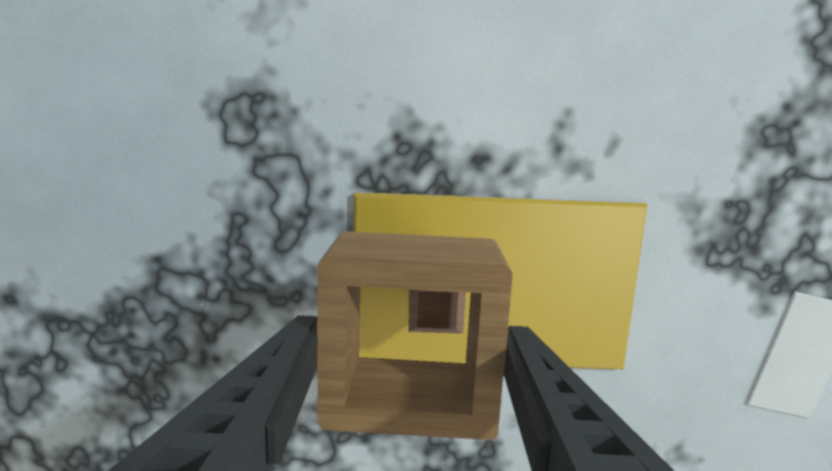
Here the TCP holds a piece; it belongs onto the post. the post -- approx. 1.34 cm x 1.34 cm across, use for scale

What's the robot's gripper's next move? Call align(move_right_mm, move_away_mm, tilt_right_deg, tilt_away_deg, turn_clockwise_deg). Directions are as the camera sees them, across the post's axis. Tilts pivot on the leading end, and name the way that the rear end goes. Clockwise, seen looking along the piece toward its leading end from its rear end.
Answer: align(5.3, 3.9, 2, 0, 0)
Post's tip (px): (437,310)
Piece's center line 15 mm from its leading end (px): (411,338)
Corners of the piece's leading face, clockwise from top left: (338,230), (498,238), (486,384), (336,376)
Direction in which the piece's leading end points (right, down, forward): [0.04, -0.23, 0.97]
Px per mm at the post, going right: 4.2
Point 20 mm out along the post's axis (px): (442,347)
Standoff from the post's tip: 9 mm
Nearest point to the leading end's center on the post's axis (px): (439,324)
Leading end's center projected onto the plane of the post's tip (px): (413,296)
